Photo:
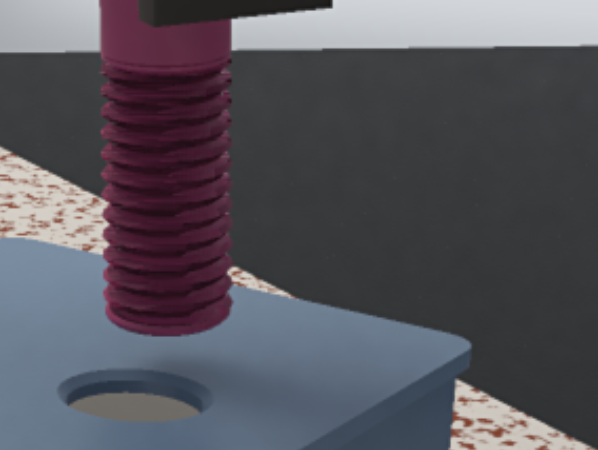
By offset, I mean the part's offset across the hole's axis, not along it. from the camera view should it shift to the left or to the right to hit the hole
to the left

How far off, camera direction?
9.6 mm too far from the camera.

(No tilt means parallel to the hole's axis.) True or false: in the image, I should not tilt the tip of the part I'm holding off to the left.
False

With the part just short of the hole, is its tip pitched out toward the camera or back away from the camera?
Back away from the camera

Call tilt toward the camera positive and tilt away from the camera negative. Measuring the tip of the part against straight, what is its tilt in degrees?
-5.6°

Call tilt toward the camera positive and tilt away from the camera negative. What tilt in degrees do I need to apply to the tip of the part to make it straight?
+5.6°
